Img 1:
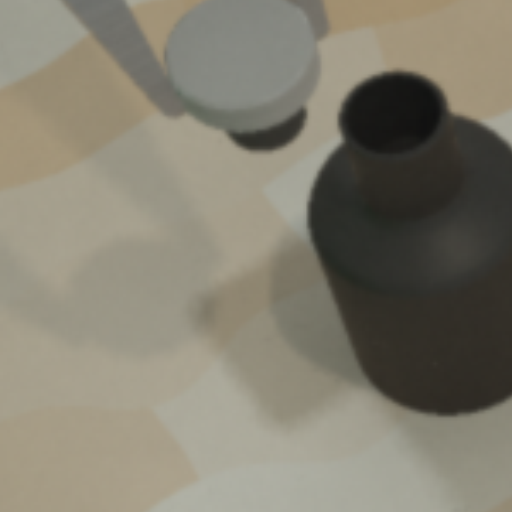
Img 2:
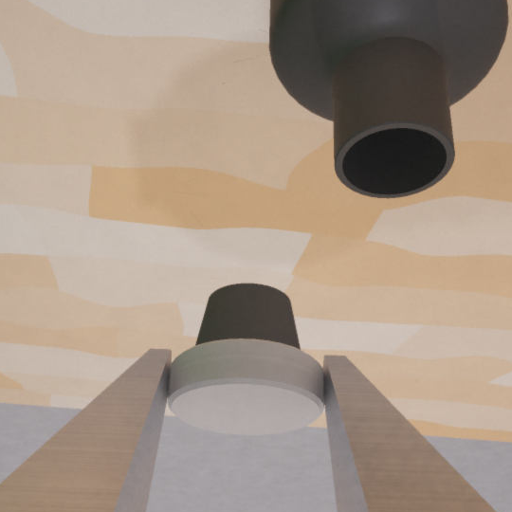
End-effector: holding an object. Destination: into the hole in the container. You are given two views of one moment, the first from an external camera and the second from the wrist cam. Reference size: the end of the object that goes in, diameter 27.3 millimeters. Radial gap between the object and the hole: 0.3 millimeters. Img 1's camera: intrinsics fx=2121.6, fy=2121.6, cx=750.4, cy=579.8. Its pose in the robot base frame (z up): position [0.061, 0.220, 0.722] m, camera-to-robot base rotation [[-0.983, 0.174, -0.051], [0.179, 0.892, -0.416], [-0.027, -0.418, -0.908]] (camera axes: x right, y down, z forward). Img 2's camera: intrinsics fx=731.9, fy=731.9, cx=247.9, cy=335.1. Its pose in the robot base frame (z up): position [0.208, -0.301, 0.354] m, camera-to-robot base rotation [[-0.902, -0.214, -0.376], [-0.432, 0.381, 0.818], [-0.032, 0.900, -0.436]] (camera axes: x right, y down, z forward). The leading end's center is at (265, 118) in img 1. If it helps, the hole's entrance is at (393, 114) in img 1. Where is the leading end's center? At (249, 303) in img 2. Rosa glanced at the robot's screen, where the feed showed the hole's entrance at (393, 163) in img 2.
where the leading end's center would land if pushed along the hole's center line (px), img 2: (253, 182)
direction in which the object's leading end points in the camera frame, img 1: [0.03, 0.42, 0.91]

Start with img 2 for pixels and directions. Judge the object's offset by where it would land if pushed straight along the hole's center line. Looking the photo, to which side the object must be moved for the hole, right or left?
Right

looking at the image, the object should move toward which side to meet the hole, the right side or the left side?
the right side
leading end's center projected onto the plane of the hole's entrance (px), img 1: (298, 203)
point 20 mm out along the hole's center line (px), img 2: (398, 224)

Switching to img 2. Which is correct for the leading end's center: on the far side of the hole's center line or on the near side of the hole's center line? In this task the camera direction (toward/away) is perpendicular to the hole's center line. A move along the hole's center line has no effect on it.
far side

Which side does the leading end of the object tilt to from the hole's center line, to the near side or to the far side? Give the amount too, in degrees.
0 degrees

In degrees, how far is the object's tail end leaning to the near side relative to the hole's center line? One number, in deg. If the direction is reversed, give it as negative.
0
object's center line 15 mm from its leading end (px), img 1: (252, 83)
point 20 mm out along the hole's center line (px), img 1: (380, 70)
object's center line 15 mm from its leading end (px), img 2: (247, 356)
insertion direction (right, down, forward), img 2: [0.03, -0.90, 0.44]
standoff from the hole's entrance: 39.1 mm
